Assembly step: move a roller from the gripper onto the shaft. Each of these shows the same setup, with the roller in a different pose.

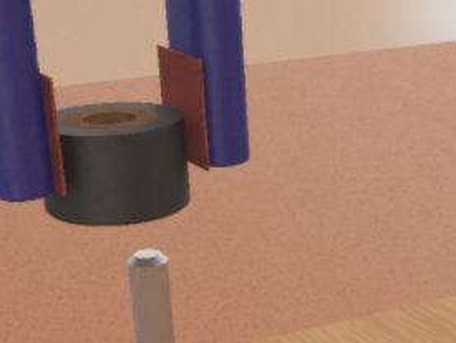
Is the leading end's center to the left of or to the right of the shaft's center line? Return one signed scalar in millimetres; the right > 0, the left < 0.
-5.1
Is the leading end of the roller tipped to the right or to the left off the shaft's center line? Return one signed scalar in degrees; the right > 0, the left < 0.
0
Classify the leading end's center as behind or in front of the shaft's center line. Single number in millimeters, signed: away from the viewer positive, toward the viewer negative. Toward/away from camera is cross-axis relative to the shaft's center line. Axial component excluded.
-1.9
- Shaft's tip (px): (147, 253)
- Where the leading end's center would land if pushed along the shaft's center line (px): (124, 258)
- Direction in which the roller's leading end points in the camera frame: [0.01, 0.91, 0.41]

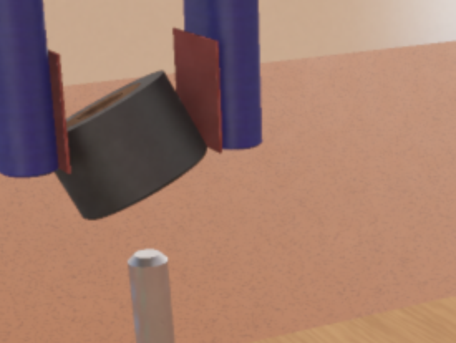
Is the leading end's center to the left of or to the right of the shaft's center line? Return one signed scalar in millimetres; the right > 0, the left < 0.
1.4
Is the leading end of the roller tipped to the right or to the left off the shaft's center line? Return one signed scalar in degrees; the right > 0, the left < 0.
26
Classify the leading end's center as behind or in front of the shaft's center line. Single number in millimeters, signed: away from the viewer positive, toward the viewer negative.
-1.3
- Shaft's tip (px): (147, 253)
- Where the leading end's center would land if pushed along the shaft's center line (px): (153, 254)
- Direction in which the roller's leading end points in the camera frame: [0.45, 0.81, 0.37]
